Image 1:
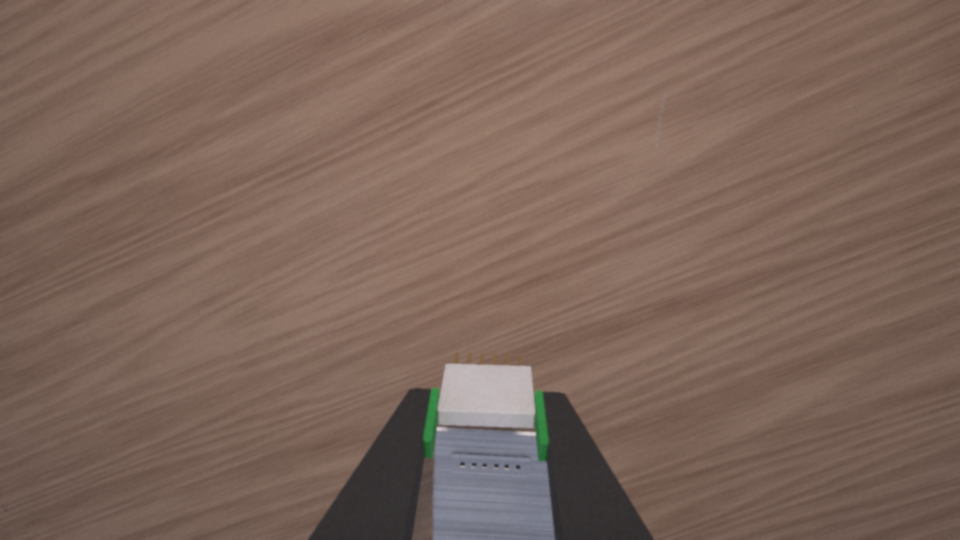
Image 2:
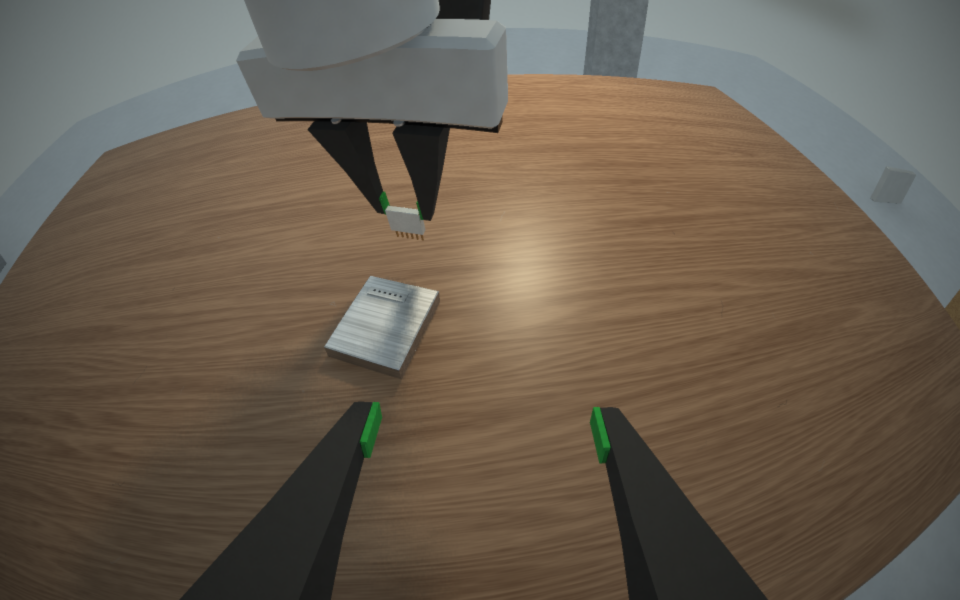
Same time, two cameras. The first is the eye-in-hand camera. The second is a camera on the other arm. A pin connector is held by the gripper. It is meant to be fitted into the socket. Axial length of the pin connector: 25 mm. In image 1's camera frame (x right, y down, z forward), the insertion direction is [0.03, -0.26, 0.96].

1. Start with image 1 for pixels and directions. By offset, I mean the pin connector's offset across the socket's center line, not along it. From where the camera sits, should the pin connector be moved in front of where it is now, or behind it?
behind
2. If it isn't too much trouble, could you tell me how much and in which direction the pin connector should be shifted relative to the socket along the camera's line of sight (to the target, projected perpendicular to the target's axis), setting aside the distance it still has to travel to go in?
42 mm away from the camera
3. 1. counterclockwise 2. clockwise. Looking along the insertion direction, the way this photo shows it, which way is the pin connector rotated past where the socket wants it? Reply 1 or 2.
1
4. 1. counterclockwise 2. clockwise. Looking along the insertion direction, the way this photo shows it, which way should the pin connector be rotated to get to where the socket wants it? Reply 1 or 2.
2
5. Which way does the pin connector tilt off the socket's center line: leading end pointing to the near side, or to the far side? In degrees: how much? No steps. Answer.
9° to the near side
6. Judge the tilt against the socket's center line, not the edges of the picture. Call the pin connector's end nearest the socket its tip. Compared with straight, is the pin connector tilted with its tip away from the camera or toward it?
It's tilted with its tip toward the camera.
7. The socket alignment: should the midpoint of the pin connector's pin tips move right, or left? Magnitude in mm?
1 mm right
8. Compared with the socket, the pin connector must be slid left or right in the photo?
Right
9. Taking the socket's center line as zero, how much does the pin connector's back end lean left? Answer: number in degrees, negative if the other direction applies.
1
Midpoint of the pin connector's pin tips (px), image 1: (488, 355)
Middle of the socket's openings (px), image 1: (490, 466)
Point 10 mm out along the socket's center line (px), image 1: (490, 488)
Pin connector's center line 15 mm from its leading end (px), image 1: (487, 390)
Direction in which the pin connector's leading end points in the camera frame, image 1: [0.04, -0.41, 0.91]
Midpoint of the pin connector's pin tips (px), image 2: (410, 238)
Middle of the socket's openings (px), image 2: (387, 293)
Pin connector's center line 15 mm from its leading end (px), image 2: (406, 221)
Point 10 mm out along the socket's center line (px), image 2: (384, 281)
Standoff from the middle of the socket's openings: 8 mm
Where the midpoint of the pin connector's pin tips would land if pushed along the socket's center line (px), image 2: (411, 247)
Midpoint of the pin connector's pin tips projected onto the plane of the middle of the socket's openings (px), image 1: (489, 343)
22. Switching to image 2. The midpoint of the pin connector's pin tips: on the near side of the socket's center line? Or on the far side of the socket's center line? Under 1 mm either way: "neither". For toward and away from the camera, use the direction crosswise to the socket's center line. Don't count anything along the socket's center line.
Far side
